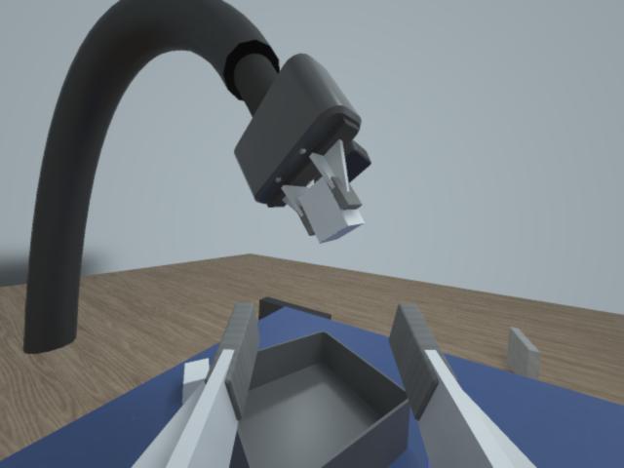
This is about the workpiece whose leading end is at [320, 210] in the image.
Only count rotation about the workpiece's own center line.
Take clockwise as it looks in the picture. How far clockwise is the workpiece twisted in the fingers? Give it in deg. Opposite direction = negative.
3

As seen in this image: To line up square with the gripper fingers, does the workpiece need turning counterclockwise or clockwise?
Counterclockwise
